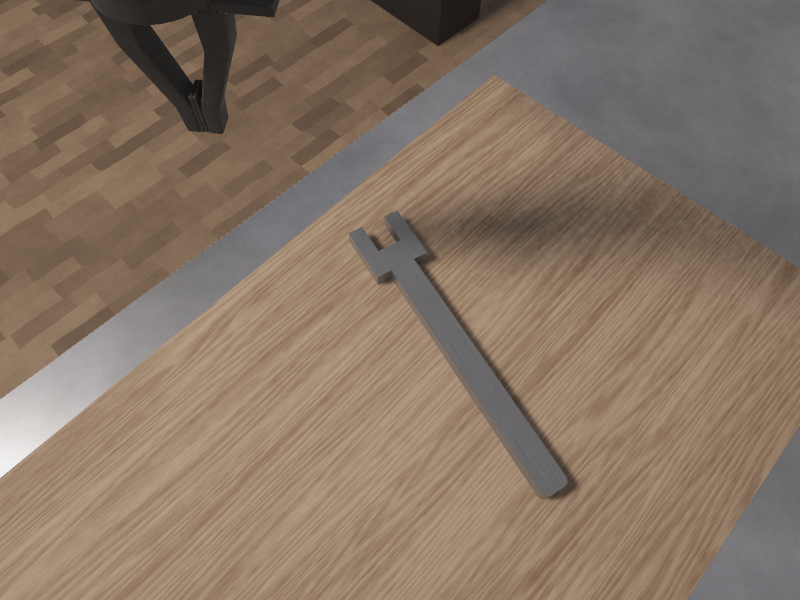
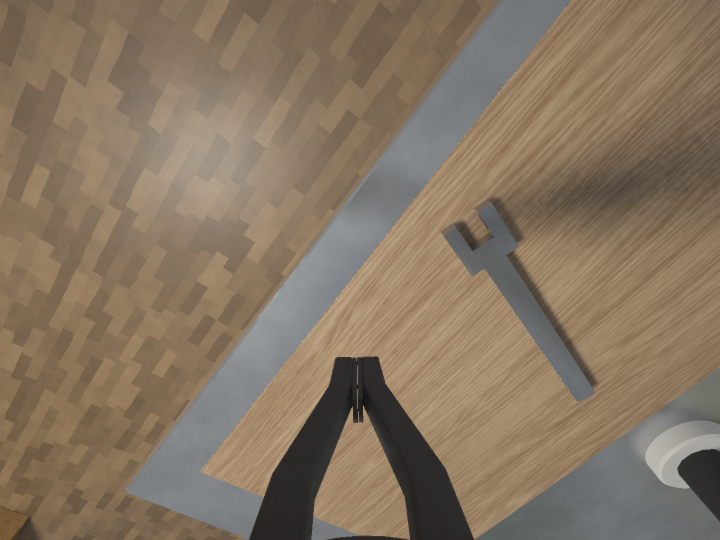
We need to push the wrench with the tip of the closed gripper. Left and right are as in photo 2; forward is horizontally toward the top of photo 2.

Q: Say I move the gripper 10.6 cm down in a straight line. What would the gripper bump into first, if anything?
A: Nothing
